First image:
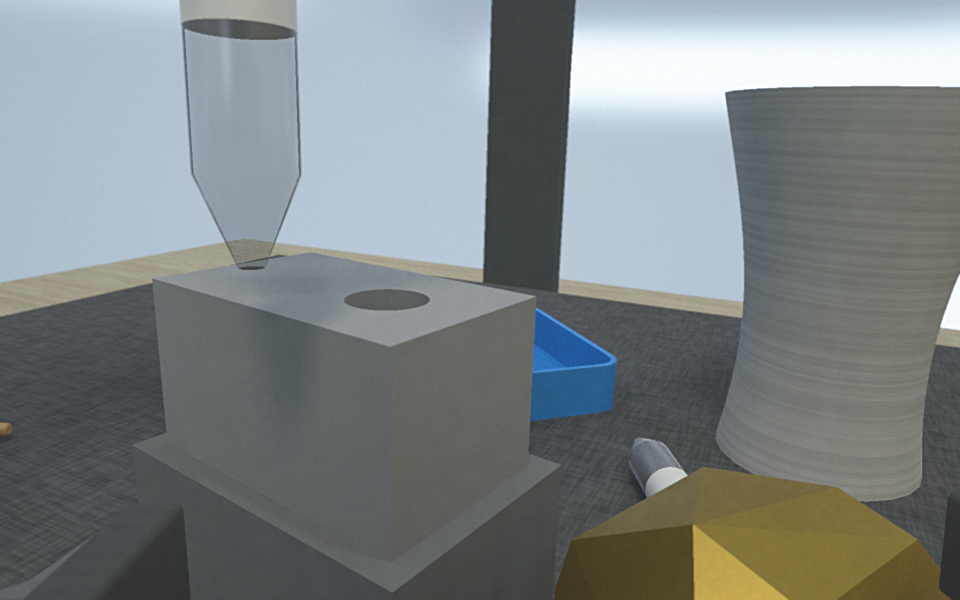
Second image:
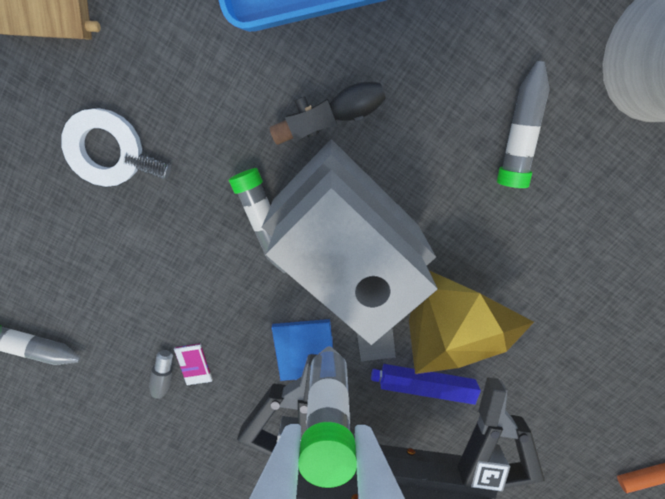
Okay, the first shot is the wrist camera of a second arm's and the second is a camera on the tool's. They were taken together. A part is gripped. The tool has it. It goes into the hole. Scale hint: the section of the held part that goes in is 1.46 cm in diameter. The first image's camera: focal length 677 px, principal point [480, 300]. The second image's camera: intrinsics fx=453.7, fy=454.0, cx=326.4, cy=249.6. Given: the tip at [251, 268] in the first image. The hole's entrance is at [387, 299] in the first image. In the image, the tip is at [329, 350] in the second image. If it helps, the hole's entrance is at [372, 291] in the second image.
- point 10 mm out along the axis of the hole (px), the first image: [386, 245]
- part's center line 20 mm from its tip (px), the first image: [245, 123]
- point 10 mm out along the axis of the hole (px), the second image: [374, 302]
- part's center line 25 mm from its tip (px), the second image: [328, 384]
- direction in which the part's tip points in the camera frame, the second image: [0.01, -0.32, 0.95]
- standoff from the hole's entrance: 10.6 mm
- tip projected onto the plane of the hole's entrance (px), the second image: [329, 336]
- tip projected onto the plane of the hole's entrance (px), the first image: [255, 339]
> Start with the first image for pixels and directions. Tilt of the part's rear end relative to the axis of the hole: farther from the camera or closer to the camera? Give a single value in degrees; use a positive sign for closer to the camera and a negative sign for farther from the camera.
-3
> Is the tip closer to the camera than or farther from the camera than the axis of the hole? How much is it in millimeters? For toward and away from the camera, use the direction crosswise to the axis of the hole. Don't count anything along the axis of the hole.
21.2 mm closer
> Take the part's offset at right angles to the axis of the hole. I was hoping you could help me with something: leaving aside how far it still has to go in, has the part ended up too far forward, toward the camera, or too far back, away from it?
forward
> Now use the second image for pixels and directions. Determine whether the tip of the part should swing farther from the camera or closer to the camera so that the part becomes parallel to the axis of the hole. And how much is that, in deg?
3° closer
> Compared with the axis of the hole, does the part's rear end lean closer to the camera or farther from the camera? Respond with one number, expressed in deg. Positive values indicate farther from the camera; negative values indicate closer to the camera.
-3
